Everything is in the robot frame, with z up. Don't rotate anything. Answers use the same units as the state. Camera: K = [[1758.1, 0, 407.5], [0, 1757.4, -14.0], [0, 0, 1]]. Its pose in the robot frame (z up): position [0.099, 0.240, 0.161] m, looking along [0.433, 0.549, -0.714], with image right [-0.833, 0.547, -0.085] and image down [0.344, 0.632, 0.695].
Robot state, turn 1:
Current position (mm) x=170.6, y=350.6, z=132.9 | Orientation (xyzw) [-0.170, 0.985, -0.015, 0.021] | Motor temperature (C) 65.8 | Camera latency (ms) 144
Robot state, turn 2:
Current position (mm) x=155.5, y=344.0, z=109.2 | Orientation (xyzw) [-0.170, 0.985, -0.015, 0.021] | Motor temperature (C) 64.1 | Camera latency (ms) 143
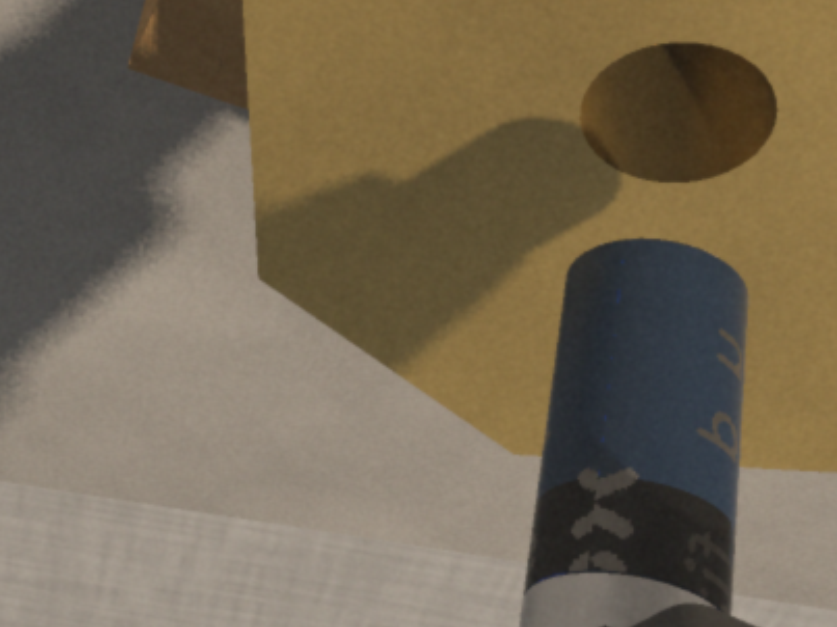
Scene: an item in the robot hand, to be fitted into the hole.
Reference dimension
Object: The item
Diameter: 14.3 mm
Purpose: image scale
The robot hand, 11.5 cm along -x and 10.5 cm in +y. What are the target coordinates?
x=40.5, y=449.0, z=109.2

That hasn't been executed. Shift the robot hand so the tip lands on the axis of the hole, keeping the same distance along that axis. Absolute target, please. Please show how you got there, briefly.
Now at x=155.5, y=344.0, z=109.2
Move by x=-2.8, y=0.9, z=-0.1
x: 155.5 - 2.8 = 152.7
y: 344.0 + 0.9 = 344.9
z: 109.2 - 0.1 = 109.1
So: x=152.7, y=344.9, z=109.1
